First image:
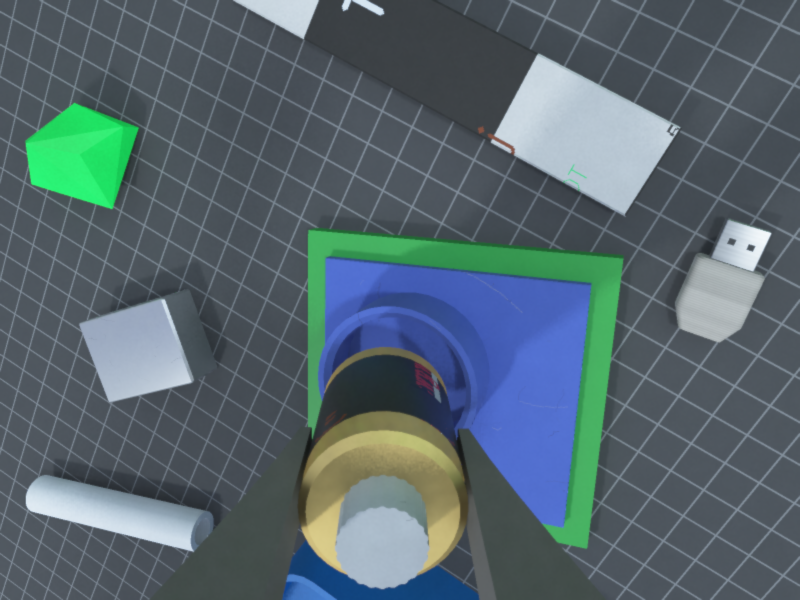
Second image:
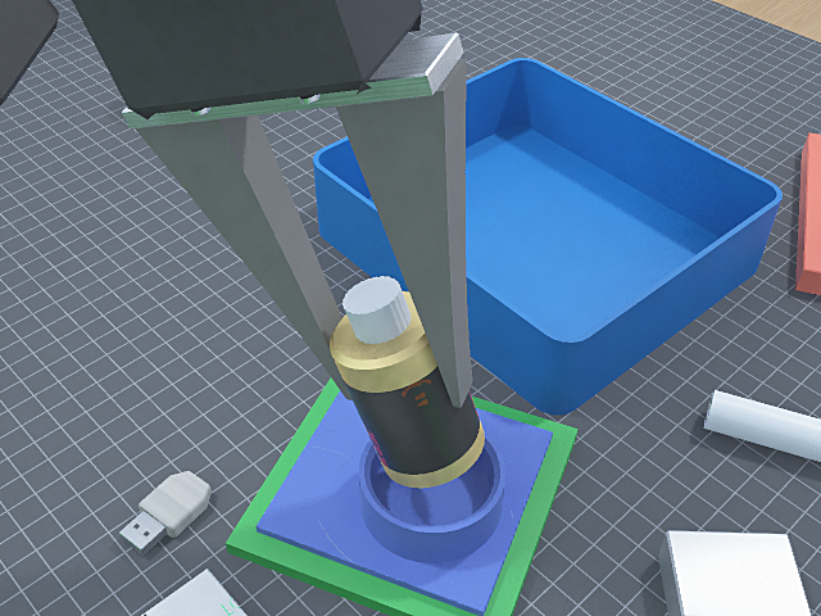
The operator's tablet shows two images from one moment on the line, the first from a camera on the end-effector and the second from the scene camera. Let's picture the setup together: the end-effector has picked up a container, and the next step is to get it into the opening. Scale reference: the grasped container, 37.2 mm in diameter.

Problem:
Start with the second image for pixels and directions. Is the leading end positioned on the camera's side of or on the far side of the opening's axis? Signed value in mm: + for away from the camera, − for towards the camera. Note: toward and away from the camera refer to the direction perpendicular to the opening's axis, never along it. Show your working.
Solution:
The second image: leading end at (434, 450), opening at (432, 469)
The first image: leading end at (385, 403), opening at (394, 387)
Let g be the gap along the axis, d the offset away from the second image's camera, and s the offset to the right in the second image
s ≈ 0.6 mm
In the second image it looks 6.4 mm out along the axis: 0.59 g + 0.81 d = 6.4
In the first image it looks 1.1 mm across the axis (right is positive): 0.83 d - 0.55 s = 1.1
Solving: g = 8.5 mm, d = 1.7 mm
Answer: +1.7
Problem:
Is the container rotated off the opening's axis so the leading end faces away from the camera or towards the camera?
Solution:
towards
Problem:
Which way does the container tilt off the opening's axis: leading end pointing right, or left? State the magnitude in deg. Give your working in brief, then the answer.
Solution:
Leading end at (434, 450)
50 mm back along its center line: (390, 343)
If it were straight, that would be at (437, 352)
The difference has a component of 47.4 px left
At about 3.17 px/mm, that's 47.4 / 3.17 = 15.0 mm
Its tail end leans asin(15.0 / 50) = 17° that way, so its leading end points right
Answer: 17 degrees right
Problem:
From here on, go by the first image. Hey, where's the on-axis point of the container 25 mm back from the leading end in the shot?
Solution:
(384, 442)
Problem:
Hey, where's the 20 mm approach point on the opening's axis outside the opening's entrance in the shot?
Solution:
(372, 412)
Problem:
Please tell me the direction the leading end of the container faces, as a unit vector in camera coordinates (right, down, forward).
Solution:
[-0.01, -0.26, 0.97]
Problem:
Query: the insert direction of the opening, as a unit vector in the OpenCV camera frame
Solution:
[0.31, -0.23, 0.92]
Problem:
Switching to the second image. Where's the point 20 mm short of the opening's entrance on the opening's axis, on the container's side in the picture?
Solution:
(433, 433)
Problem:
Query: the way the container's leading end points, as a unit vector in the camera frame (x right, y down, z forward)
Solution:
[0.29, 0.77, 0.57]
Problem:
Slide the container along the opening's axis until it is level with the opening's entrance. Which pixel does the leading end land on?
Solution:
(434, 465)
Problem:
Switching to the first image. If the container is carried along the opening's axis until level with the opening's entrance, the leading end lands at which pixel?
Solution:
(394, 393)
